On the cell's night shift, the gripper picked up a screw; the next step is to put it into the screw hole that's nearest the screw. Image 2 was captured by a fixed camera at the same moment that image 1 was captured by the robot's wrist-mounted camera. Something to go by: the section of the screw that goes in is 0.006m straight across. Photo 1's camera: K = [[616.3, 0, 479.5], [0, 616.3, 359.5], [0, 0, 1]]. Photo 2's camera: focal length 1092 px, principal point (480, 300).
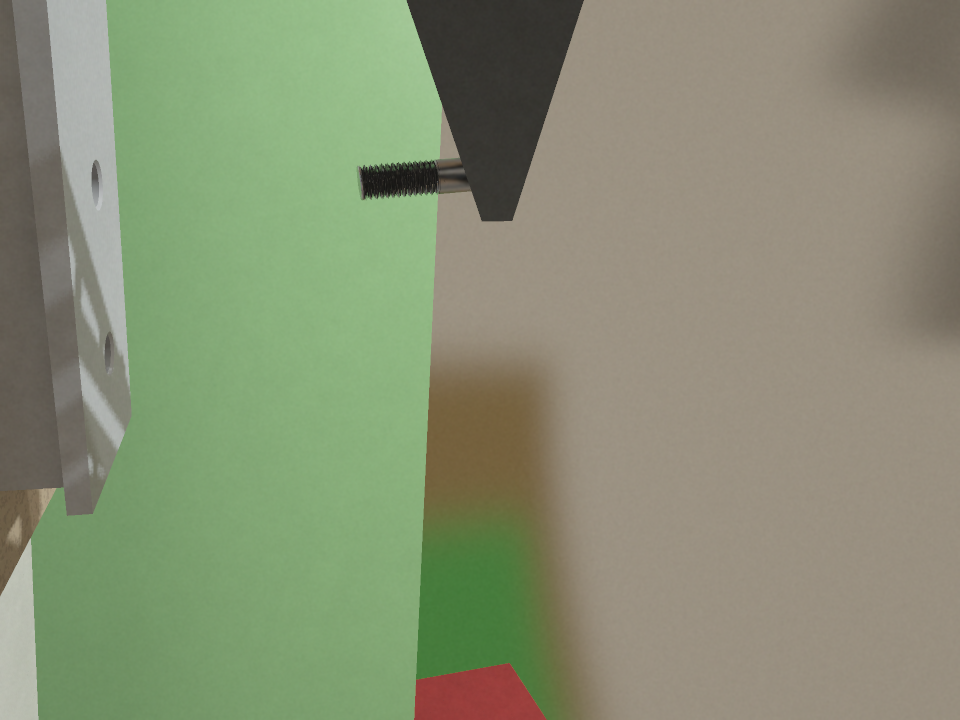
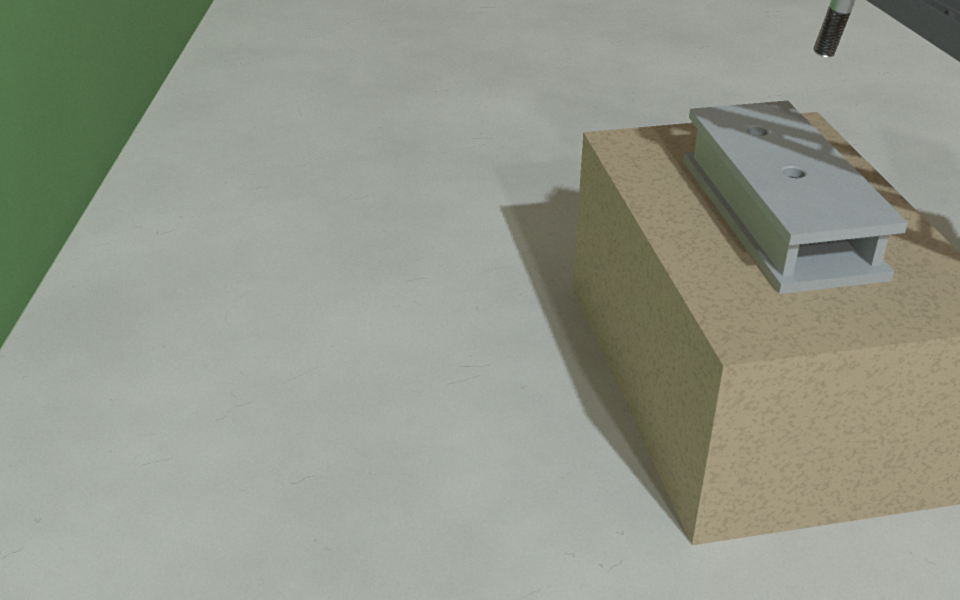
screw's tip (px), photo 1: (359, 183)
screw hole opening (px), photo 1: (97, 185)
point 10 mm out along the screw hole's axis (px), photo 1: (172, 192)
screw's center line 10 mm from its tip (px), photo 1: (417, 178)
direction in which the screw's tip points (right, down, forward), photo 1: [-0.96, 0.15, -0.23]
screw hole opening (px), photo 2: (793, 172)
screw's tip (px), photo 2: (823, 51)
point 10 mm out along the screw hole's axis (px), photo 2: (800, 140)
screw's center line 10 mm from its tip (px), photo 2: (836, 18)
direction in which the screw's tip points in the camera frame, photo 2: [-0.10, 0.70, 0.71]
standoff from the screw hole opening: 38 mm
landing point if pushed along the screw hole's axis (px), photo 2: (798, 179)
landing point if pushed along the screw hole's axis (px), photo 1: (96, 155)
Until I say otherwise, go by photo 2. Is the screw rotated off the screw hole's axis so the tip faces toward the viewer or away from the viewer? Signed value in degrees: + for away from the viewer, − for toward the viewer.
8
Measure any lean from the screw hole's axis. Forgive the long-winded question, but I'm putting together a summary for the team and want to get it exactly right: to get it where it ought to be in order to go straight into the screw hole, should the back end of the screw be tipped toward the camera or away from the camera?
Away
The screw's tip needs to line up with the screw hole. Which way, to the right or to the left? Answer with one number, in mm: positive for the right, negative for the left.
-2
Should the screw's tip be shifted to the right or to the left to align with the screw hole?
left
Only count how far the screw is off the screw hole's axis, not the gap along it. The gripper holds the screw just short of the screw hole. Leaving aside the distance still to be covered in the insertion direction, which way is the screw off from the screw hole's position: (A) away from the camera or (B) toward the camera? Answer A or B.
B
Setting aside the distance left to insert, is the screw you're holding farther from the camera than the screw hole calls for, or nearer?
Nearer
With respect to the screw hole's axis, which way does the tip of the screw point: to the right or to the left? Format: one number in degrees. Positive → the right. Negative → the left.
-8
